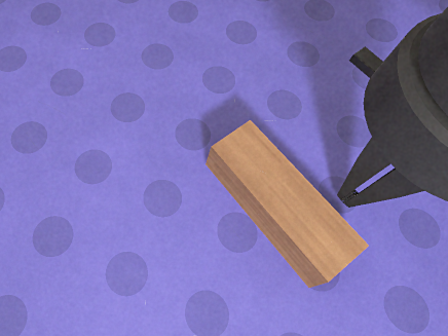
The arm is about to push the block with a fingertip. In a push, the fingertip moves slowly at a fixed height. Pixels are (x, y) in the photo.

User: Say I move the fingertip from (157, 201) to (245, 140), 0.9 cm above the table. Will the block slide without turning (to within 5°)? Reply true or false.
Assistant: false
